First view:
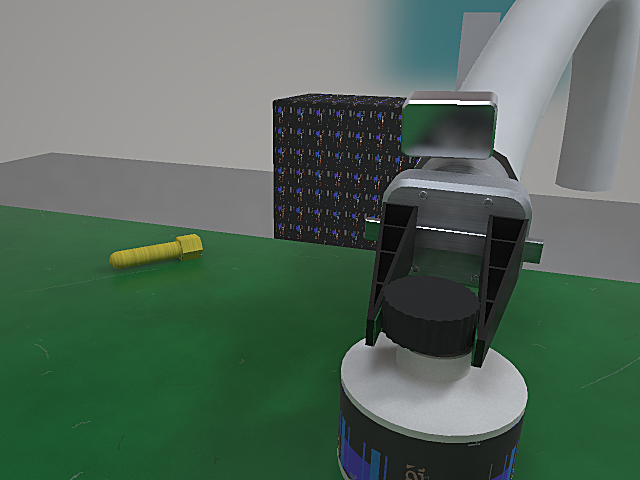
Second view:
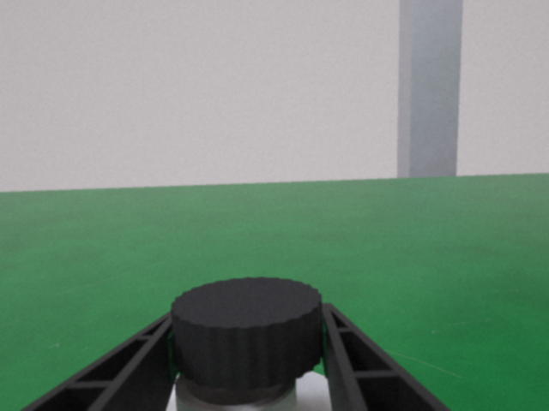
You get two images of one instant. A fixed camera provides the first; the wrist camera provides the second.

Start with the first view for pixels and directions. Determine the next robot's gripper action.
Tilt the held part's top 3° to the far side, pivoting on its leading end. Shift the held part 4 mm right and 2 mm to the far side. Then push it straight on.

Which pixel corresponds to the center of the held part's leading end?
(427, 327)

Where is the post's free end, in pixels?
(435, 337)

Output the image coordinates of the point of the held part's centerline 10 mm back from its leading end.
(429, 305)

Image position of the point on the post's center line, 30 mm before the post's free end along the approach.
(443, 267)

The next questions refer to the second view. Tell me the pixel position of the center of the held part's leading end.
(249, 352)

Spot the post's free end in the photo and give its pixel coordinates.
(235, 377)

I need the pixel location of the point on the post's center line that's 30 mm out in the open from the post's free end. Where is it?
(229, 258)

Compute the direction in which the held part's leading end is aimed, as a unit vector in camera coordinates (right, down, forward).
[0.05, 0.99, 0.15]

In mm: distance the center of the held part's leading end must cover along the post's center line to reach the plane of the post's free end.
5 mm

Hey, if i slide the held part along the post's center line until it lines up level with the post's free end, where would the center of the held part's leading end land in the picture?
(250, 371)

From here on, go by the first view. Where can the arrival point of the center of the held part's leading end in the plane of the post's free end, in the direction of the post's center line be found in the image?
(425, 339)

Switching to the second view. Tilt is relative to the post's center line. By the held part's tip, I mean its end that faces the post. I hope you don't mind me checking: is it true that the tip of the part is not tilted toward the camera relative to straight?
No
